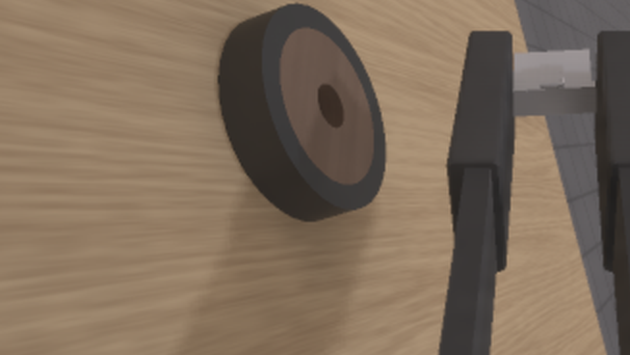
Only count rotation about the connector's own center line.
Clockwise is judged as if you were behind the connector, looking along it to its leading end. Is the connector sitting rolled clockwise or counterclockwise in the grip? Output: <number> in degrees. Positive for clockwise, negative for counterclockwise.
-3

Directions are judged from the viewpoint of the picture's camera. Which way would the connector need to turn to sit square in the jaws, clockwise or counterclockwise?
Clockwise
